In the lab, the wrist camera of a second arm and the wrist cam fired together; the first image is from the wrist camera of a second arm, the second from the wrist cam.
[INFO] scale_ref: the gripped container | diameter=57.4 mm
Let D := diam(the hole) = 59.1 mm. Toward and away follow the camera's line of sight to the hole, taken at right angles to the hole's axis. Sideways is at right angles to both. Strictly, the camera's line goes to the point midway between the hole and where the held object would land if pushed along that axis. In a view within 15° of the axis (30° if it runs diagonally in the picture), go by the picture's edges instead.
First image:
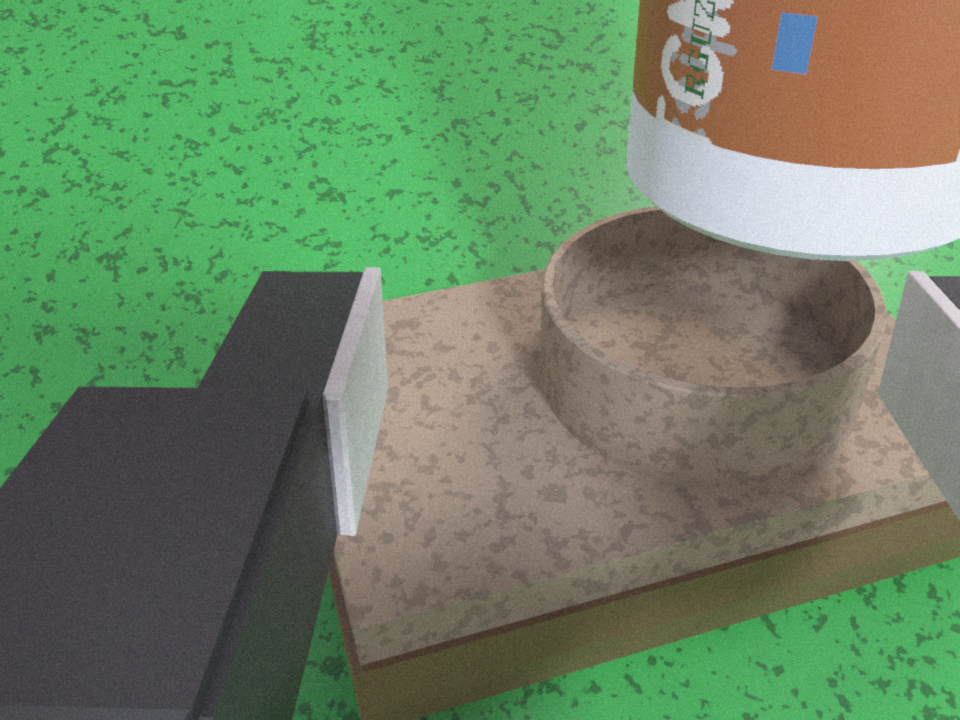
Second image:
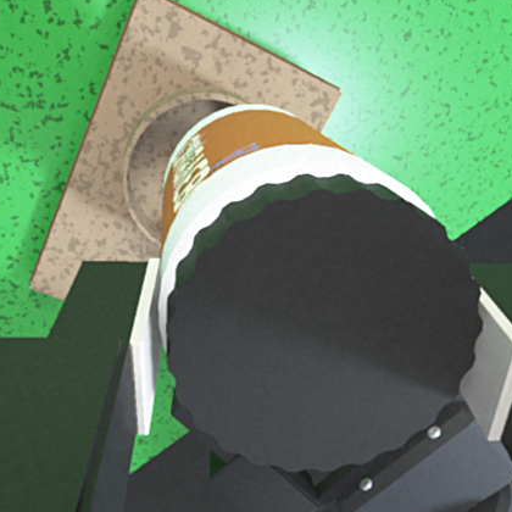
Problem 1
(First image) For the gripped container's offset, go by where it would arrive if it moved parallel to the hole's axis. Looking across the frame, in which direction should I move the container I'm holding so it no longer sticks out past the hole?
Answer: To the left.
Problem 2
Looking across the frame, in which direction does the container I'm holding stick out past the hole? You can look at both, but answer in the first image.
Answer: To the right.
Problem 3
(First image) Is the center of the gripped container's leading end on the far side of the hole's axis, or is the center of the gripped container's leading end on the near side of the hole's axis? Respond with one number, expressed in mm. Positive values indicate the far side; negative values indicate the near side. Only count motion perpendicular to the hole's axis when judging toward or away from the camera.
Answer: -4
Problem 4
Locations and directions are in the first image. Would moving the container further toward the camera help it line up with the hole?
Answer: No
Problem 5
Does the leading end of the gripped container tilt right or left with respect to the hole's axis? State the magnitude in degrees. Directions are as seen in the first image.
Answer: 0°
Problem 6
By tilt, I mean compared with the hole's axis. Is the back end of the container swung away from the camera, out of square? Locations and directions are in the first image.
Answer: Yes
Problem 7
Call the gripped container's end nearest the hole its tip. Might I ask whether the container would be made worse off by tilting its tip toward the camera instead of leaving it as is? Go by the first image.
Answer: Yes
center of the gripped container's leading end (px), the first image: (800, 179)
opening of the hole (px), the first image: (709, 285)
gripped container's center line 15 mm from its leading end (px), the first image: (819, 90)
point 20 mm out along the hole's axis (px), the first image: (724, 191)
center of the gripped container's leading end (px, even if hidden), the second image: (248, 193)
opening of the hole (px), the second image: (205, 181)
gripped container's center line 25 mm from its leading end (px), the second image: (257, 212)
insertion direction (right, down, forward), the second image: [-0.06, -0.46, 0.89]
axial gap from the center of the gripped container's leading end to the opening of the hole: 26 mm
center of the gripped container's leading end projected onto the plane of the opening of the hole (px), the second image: (238, 174)
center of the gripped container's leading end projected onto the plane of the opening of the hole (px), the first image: (773, 307)
